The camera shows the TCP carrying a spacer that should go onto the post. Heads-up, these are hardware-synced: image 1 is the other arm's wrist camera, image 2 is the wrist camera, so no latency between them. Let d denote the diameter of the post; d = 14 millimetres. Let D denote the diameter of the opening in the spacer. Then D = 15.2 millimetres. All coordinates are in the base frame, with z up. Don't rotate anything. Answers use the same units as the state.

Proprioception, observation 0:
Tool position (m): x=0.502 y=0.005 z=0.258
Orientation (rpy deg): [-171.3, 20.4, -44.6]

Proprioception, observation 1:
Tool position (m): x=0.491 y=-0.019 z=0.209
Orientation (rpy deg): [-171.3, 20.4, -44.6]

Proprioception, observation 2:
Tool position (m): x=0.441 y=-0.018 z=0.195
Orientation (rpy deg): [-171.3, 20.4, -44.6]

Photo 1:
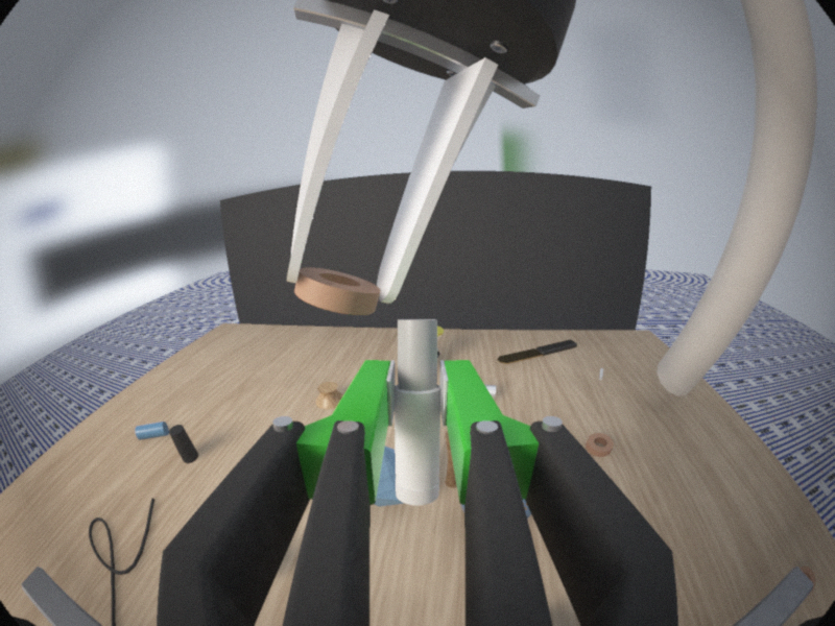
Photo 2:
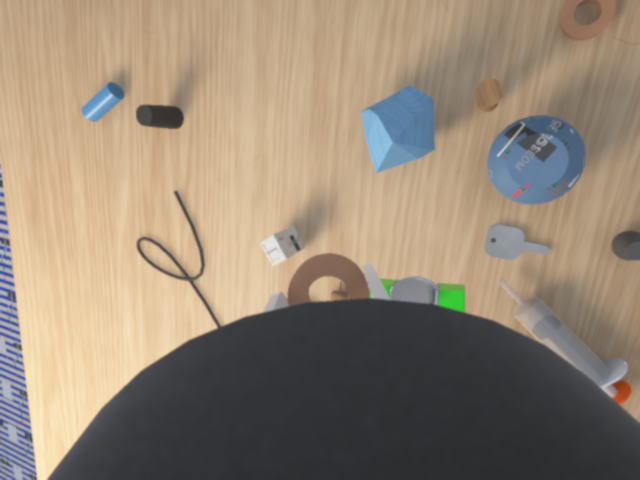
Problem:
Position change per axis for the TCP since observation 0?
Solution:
x=-0.061 y=-0.023 z=-0.063

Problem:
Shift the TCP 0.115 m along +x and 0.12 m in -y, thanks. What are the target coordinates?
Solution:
x=0.556 y=-0.138 z=0.195
